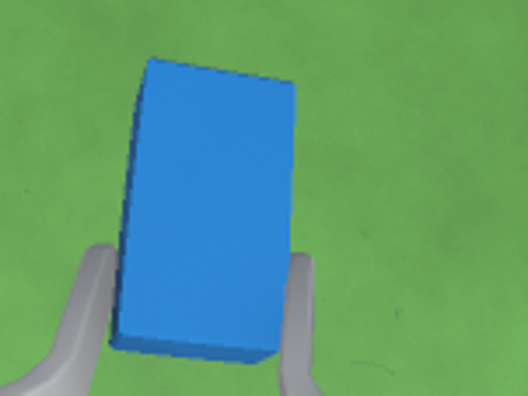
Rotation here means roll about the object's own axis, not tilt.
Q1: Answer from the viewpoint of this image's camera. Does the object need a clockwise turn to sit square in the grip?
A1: no

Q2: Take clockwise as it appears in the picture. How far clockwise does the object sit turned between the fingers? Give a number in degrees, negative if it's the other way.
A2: 19

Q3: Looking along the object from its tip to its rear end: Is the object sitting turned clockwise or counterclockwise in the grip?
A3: counterclockwise

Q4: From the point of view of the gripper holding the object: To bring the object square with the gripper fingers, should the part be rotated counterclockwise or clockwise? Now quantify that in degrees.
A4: 19° counterclockwise
